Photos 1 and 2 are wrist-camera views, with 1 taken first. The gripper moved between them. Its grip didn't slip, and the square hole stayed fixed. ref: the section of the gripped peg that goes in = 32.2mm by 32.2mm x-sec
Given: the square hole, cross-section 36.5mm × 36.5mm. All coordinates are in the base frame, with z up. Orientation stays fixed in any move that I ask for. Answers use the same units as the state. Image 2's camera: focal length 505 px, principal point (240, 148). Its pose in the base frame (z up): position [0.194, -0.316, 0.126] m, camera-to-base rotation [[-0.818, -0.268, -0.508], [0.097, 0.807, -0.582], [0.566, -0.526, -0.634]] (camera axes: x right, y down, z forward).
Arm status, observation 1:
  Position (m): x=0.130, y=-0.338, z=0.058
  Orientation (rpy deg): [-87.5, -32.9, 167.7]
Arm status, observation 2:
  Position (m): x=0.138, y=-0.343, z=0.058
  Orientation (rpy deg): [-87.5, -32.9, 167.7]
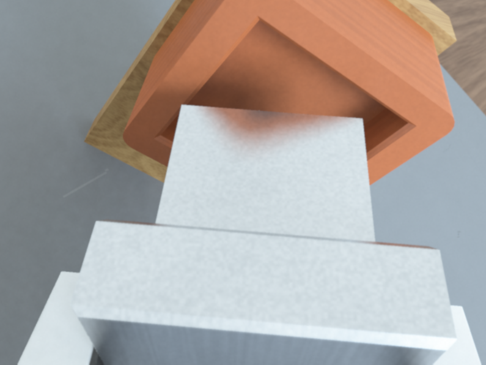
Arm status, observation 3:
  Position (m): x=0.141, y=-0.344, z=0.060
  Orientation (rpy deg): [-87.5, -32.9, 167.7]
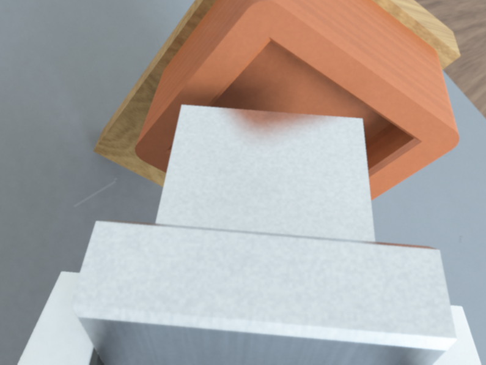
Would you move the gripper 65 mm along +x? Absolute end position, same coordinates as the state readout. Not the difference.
x=0.206, y=-0.344, z=0.060
